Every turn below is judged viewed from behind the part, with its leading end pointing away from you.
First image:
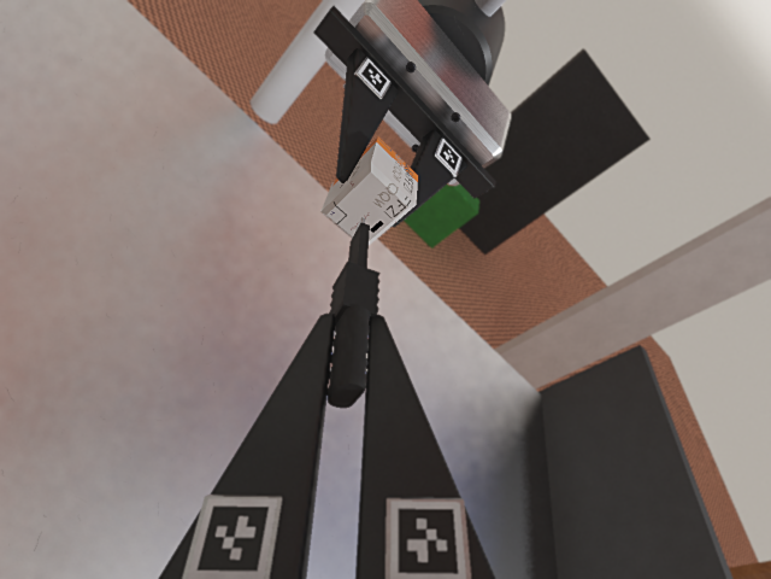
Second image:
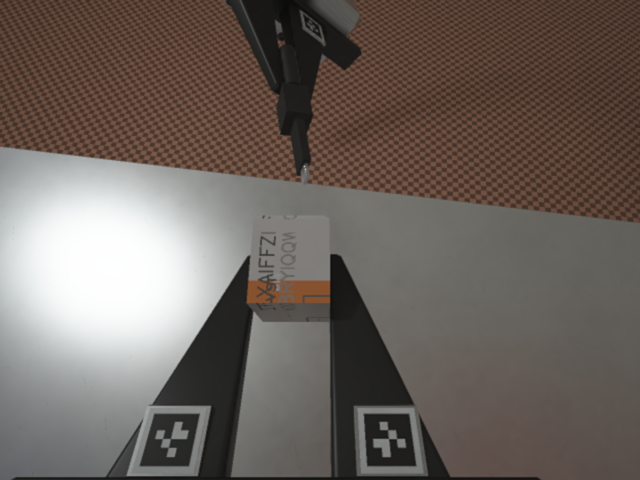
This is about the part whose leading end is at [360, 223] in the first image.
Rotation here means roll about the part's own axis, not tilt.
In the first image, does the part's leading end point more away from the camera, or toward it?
Away
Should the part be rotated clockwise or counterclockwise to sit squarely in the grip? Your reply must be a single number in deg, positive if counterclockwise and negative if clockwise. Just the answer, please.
25
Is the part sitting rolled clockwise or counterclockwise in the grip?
Clockwise
